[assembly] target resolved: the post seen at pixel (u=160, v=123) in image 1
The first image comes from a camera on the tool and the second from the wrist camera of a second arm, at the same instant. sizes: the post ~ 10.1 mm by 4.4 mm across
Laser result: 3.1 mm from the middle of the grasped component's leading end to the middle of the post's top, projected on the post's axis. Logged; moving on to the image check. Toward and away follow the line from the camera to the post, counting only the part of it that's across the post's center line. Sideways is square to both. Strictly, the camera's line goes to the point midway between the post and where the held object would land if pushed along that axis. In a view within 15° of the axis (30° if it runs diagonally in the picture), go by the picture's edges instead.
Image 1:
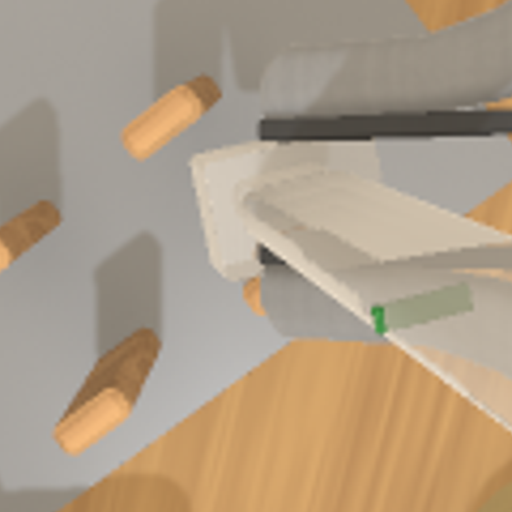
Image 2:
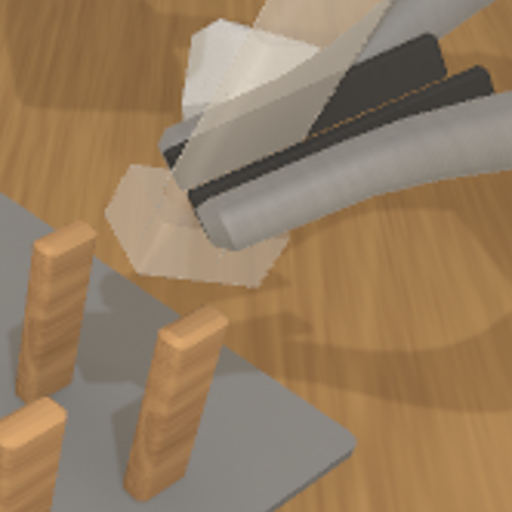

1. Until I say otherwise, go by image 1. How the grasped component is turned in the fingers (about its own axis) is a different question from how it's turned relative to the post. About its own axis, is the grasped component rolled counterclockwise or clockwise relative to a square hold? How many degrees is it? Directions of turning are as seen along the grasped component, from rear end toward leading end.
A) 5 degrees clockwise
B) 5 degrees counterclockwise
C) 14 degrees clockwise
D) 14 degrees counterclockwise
D
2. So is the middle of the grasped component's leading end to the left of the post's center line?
no
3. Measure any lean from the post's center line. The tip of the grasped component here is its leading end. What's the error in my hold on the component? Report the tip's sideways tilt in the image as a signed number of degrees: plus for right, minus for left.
-16°
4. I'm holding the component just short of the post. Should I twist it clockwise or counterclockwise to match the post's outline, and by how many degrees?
Counterclockwise, 26 degrees.
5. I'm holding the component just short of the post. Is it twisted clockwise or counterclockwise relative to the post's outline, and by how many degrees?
Clockwise, 26 degrees.
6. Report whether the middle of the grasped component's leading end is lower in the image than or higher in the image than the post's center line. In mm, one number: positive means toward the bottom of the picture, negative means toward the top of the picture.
7
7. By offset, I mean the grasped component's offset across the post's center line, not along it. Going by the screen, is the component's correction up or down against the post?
The correction is up on the screen.
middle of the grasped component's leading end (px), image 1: (280, 193)
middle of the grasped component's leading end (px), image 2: (179, 250)
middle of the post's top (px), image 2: (66, 233)
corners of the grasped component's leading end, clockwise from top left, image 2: (101, 212), (218, 227), (259, 289), (135, 275)
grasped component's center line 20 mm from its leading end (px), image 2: (252, 127)
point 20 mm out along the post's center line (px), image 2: (84, 112)
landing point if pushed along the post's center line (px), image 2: (174, 268)
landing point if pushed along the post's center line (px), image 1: (281, 189)
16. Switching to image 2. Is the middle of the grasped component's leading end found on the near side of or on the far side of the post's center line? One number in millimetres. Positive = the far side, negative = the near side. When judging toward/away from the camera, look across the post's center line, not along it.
-4
